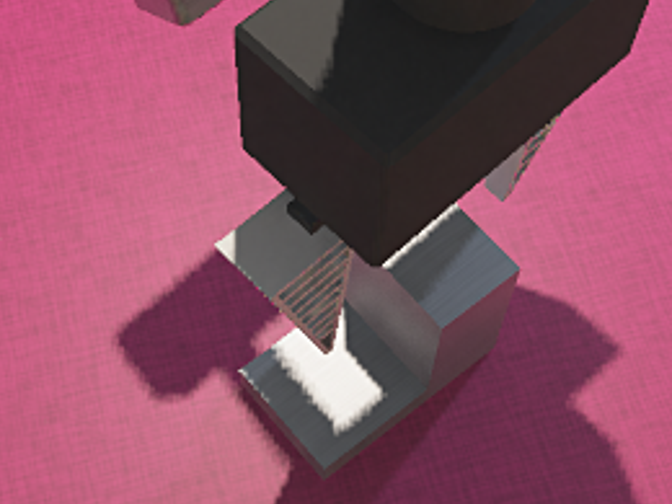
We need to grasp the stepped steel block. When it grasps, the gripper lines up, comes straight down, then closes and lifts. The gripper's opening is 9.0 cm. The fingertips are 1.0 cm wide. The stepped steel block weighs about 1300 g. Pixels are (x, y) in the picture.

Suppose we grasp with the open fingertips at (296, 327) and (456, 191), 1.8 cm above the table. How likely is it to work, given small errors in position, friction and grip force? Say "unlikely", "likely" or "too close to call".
too close to call
